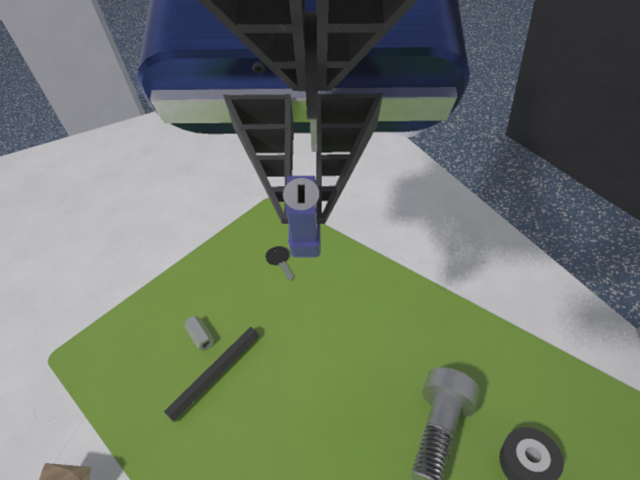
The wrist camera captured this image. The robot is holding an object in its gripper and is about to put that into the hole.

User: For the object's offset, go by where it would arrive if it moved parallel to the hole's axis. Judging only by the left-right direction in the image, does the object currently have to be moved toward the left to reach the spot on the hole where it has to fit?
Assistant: Yes

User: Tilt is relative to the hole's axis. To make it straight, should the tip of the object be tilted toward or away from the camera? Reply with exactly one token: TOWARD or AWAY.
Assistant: TOWARD

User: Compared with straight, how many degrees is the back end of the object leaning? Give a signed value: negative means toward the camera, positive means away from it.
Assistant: -2°

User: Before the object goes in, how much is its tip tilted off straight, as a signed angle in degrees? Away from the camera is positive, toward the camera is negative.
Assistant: +2°

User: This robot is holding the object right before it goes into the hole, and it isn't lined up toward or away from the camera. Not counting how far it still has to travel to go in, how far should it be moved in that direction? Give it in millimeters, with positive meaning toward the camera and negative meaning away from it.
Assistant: +11.4 mm

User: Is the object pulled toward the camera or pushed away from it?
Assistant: pushed
